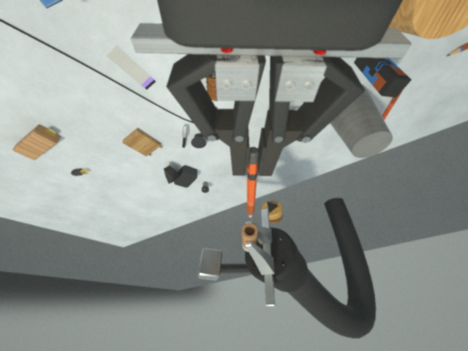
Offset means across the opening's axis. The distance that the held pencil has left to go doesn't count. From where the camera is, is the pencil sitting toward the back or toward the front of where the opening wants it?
back
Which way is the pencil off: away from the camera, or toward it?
away
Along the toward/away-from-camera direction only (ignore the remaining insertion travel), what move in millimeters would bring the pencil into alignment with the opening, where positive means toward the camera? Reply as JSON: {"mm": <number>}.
{"mm": 10.0}
